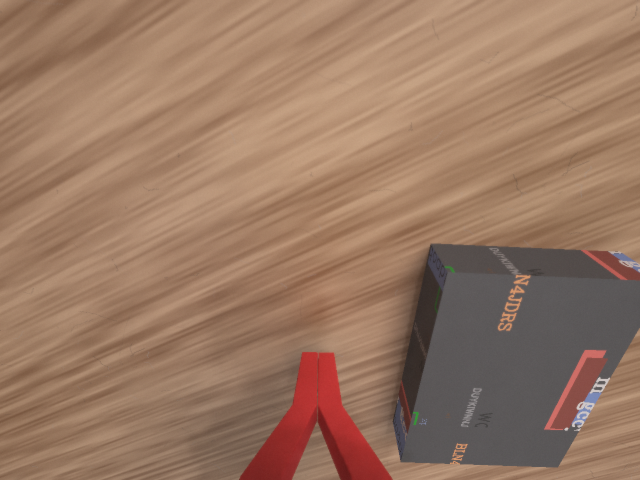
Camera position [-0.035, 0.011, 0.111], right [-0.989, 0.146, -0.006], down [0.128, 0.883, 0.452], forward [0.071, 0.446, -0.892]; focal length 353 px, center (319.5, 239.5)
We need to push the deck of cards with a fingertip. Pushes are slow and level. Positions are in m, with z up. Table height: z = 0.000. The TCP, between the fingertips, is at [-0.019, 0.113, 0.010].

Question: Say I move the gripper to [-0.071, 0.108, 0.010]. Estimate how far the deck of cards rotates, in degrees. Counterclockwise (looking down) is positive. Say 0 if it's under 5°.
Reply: -13

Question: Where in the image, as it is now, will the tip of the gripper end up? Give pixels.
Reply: [456, 337]

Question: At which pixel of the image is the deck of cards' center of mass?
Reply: [500, 366]

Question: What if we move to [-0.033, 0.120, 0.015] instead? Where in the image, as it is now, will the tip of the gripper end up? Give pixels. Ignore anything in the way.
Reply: [358, 379]

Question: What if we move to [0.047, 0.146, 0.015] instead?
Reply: [176, 441]

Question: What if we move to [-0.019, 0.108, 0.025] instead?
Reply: [315, 383]
